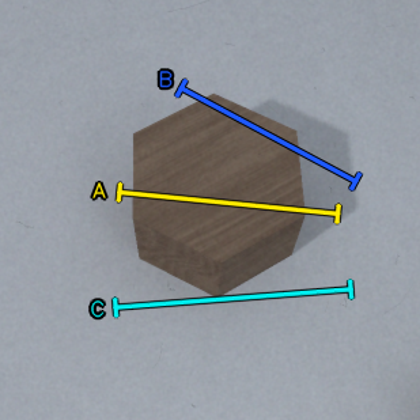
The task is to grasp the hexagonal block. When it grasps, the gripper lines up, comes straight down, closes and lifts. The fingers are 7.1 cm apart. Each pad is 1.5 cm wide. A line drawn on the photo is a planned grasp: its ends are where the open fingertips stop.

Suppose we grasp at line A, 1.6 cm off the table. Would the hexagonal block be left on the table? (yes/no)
no
